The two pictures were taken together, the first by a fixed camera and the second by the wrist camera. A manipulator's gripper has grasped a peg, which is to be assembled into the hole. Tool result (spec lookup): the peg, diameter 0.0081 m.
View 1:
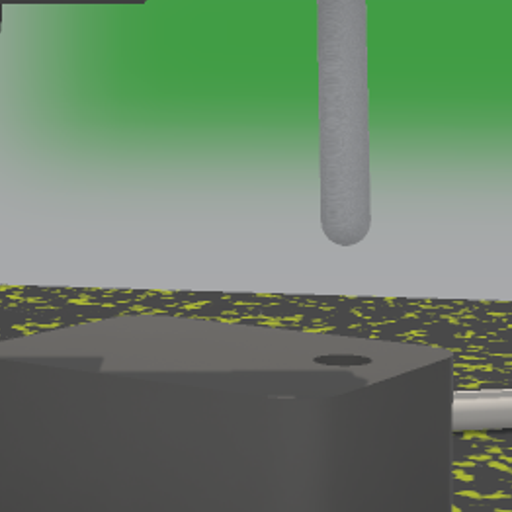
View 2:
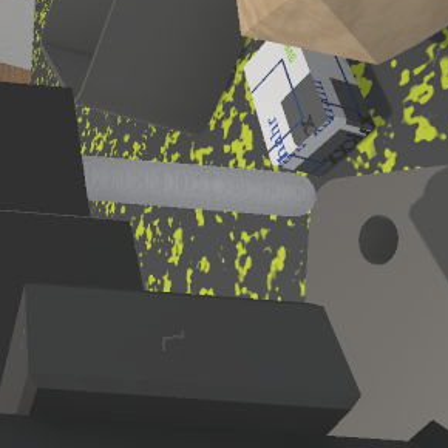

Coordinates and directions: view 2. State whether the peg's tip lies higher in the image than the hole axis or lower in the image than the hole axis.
higher

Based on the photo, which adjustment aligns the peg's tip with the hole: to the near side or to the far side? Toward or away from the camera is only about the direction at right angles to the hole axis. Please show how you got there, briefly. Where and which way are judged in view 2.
View 2: leading end at (312, 196), hole at (377, 239)
View 1: leading end at (346, 245), hole at (342, 360)
Let g be the gap along the axis, d the offset away from view 2's camera, and s the offset downward in view 2
s ≈ -5.1 mm
In view 2 it looks 11.3 mm out along the axis: 0.74 g + 0.67 d + 0.01 s = 11.3
In view 1 it looks 18.1 mm out along the axis: 0.98 g + 0.14 d + 0.12 s = 18.1
Solving: g = 19.8 mm, d = -4.9 mm
Final answer: far side

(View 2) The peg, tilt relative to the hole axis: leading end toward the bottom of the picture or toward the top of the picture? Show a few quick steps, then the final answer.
Leading end at (312, 196)
30 mm back along its center line: (153, 183)
If it were straight, that would be at (165, 159)
The difference has a component of 25.6 px toward the bottom of the picture
At about 5.52 px/mm, that's 25.6 / 5.52 = 4.6 mm
Its rear end leans asin(4.6 / 30) = 9° that way, so its leading end points toward the top of the picture
Final answer: up

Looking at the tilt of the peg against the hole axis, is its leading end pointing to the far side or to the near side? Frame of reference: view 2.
near side
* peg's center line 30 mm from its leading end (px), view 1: (342, 61)
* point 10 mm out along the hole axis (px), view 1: (343, 299)
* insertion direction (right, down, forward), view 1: [-0.01, 1.00, 0.00]
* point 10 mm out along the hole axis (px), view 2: (333, 229)
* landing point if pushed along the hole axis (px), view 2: (402, 218)
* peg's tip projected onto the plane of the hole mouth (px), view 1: (345, 368)
